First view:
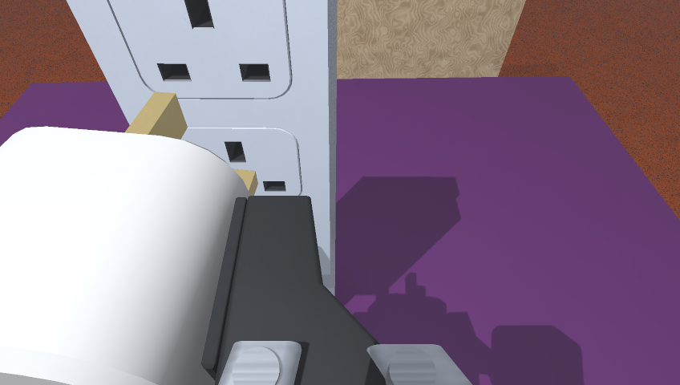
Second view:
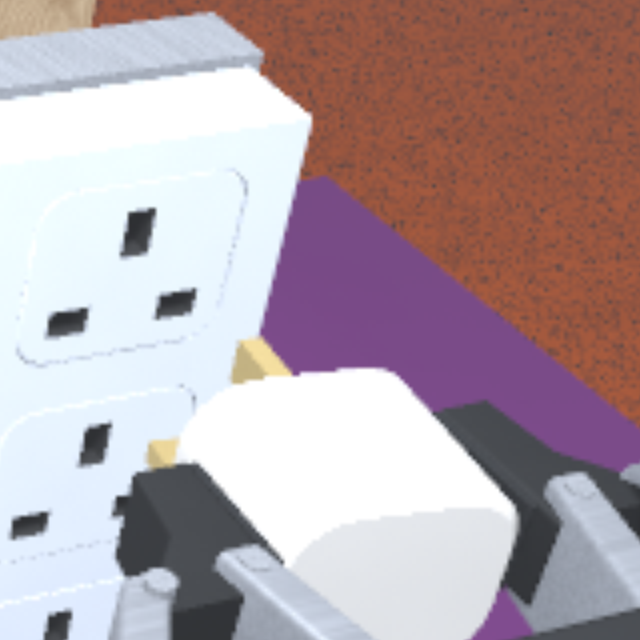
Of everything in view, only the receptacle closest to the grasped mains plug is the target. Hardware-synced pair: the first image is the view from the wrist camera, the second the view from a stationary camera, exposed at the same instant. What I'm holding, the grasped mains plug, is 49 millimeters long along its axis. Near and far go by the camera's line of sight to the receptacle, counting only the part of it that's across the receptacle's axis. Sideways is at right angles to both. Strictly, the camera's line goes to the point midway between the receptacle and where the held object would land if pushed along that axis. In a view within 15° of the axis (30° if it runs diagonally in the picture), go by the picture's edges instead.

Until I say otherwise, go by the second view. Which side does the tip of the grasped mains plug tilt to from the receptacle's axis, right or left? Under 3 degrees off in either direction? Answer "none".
right
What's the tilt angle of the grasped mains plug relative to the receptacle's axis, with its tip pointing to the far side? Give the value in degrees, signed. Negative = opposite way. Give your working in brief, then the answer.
If it were straight, the grasped mains plug would be seen about 51° from end-on
It's seen about 46° from end-on
Its tail end leans 51 - 46 = 5° to the near side, so its tip points to the far side
=> +5
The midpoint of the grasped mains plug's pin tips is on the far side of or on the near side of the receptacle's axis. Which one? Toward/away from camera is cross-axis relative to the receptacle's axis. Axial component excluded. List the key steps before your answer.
The second view: tip at [235, 394], receptacle at [131, 269]
The first view: tip at [184, 138], receptacle at [206, 39]
Let g be the gap along the axis, d the offset away from the second view's camera, and s the offset to the right in the second view
s ≈ -1.9 mm
In the second view it looks 26.5 mm out along the axis: 0.73 g + 0.69 d = 26.5
In the first view it looks 3.7 mm across the axis (right is positive): 0.98 d + 0.22 s = 3.7
Solving: g = 32.3 mm, d = 4.2 mm
=> far side
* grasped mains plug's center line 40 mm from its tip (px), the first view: [75, 328]
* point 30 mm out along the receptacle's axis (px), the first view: [173, 114]
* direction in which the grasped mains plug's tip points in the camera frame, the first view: [0.12, -0.74, 0.66]
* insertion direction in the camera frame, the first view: [0.01, -0.75, 0.66]
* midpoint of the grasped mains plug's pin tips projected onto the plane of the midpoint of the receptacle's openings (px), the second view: [134, 288]
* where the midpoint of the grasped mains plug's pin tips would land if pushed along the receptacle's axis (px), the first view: [216, 55]
